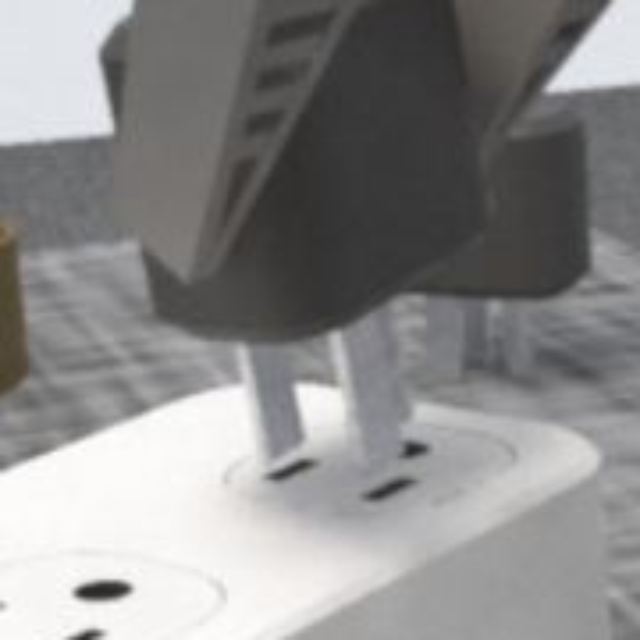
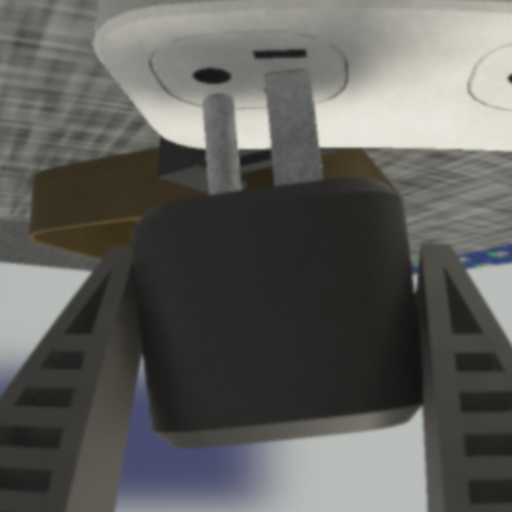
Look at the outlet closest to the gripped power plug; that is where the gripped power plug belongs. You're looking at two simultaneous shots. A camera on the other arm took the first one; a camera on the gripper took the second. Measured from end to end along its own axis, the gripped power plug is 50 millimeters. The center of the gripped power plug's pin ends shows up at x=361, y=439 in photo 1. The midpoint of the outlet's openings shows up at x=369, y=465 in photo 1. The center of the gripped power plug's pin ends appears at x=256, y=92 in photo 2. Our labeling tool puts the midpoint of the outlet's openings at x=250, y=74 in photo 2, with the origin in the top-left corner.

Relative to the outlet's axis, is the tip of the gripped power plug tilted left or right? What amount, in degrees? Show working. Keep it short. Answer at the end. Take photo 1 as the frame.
Tip at x=361, y=439
30 mm back along its center line: x=306, y=168
If it were straight, that would be at x=340, y=160
The difference has a component of 34.7 px left
At about 9.87 px/mm, that's 34.7 / 9.87 = 3.5 mm
Its tail end leans asin(3.5 / 30) = 7° that way, so its tip points right
Final answer: right, 7°
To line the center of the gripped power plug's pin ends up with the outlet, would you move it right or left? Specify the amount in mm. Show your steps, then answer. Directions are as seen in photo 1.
Tip at x=361, y=439, outlet at x=369, y=465
Gap along the axis ≈ 3.1 mm
Pushed straight in, it lands at x=363, y=468
Its miss has a component of 6.2 px left
Scale that way ≈ 9.63 px/mm
Offset = 6.2 / 9.63 = 0.6 mm
Final answer: right, 0.6 mm
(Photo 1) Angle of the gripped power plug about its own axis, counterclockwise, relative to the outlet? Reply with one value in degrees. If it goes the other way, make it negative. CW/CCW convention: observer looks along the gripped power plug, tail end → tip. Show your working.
Across its tip, its midline runs from x=307, y=434 to x=416, y=446
Matched to the outlet, that would run from x=307, y=434 to x=416, y=446
So it's rolled about 0°
Final answer: 0
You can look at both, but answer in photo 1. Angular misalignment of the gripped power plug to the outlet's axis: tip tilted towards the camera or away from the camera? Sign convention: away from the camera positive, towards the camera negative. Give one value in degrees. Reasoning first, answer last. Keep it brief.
If it were straight, the gripped power plug would be seen about 72° from end-on
It's seen about 69° from end-on
Its tail end leans 72 - 69 = 3° towards the camera, so its tip points away from the camera
Final answer: 3
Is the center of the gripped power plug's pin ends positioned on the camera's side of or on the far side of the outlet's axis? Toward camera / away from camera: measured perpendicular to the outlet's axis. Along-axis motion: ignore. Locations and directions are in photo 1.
camera's side
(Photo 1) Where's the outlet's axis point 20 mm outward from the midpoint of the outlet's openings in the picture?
x=355, y=281
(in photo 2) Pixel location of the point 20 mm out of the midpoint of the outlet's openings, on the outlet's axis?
x=245, y=200
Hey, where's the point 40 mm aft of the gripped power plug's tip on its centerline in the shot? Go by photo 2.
x=284, y=361
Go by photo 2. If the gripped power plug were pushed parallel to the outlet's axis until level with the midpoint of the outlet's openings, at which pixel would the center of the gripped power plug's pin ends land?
x=257, y=74
